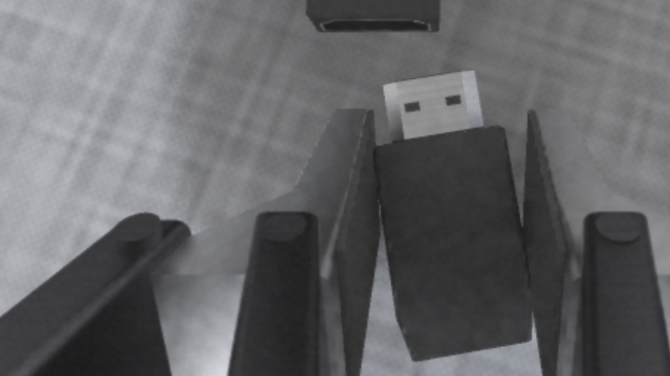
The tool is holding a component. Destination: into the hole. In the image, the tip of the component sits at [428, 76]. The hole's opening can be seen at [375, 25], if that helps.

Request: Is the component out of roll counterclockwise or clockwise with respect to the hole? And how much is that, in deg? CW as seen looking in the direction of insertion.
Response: 1 degree counterclockwise
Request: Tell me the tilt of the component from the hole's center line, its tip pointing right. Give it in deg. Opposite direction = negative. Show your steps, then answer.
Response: Tip at [428, 76]
30 mm back along its center line: [461, 279]
If it were straight, that would be at [426, 286]
The difference has a component of 35.6 px right
At about 6.97 px/mm, that's 35.6 / 6.97 = 5.1 mm
Its back end leans asin(5.1 / 30) = 10° that way, so its tip points left
So: -10
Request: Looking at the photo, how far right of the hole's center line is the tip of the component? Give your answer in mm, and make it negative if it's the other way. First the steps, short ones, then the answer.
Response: Tip at [428, 76], hole at [375, 25]
Gap along the axis ≈ 5.3 mm
Pushed straight in, it lands at [428, 42]
Its miss has a component of 53.6 px right
Scale that way ≈ 6.82 px/mm
Offset = 53.6 / 6.82 = 7.9 mm
So: 7.9
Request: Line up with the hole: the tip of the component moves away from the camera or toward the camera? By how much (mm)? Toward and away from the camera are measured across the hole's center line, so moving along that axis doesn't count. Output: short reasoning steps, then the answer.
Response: Tip at [428, 76], hole at [375, 25]
Gap along the axis ≈ 5.3 mm
Pushed straight in, it lands at [428, 42]
Its miss has a component of 16.4 px away from the camera
Scale that way ≈ 1.71 px/mm
Offset = 16.4 / 1.71 = 9.6 mm
So: 9.6 mm toward
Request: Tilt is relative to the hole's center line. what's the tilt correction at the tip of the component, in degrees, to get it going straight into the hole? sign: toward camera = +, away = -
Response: -6°
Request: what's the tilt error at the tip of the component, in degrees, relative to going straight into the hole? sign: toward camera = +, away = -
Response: +6°
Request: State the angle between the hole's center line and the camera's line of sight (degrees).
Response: 75
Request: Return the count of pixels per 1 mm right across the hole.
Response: 7.2
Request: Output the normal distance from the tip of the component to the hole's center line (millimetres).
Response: 12.4
